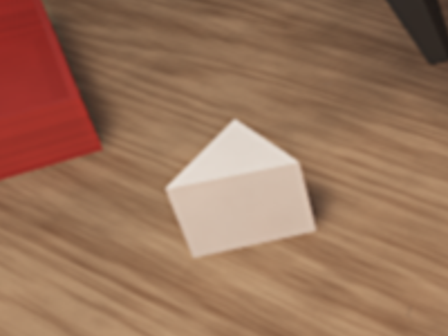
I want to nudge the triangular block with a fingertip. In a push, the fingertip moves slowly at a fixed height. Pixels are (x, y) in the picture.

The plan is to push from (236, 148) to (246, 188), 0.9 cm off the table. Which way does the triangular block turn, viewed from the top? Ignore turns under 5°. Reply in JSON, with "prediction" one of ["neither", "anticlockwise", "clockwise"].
{"prediction": "clockwise"}
